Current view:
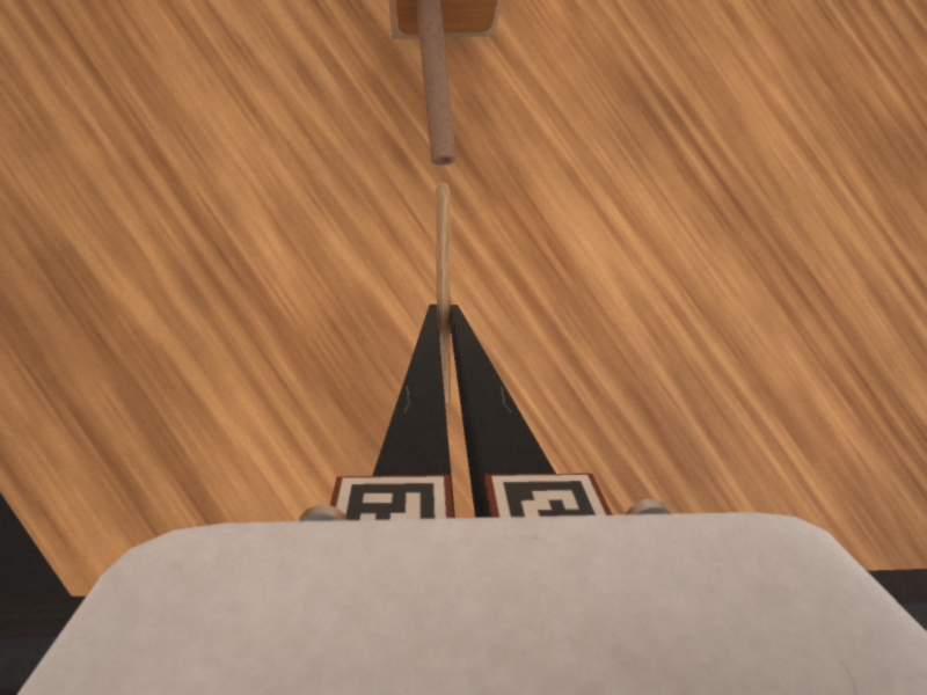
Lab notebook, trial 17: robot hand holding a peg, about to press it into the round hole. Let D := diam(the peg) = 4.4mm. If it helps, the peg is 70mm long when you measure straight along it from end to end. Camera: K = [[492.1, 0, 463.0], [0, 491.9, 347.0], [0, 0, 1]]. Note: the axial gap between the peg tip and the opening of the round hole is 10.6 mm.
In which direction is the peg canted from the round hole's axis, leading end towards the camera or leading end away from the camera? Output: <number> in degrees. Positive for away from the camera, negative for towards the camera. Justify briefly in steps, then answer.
If it were straight, the peg would be seen about 68° from end-on
It's seen about 72° from end-on
Its tail end leans 72 - 68 = 4° away from the camera, so its leading end points towards the camera
Final answer: -4
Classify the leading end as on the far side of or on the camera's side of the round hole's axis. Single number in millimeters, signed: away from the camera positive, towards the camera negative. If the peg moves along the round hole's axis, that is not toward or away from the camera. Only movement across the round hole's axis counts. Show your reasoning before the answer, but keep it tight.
Leading end at [442, 183], round hole at [443, 160]
Gap along the axis ≈ 10.6 mm
Pushed straight in, it lands at [439, 151]
Its miss has a component of 9.9 px towards the camera
Scale that way ≈ 1.39 px/mm
Offset = 9.9 / 1.39 = 7.1 mm
Final answer: -7.1
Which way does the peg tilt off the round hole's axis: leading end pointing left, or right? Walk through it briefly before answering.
Leading end at [442, 183]
50 mm back along its center line: [443, 340]
If it were straight, that would be at [458, 339]
The difference has a component of 14.8 px left
At about 3.18 px/mm, that's 14.8 / 3.18 = 4.7 mm
Its tail end leans asin(4.7 / 50) = 5° that way, so its leading end points right
Final answer: right
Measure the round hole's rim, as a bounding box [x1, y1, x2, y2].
[437, 157, 450, 163]
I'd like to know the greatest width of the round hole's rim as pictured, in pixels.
14 px
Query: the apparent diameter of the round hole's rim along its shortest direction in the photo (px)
6 px
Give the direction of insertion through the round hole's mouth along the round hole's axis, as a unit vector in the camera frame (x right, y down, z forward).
[-0.10, -0.99, 0.06]
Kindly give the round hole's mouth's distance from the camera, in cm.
17.5 cm
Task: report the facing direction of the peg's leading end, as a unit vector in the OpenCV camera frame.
[0.00, -1.00, -0.01]
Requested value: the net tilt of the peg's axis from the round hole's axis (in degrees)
7°
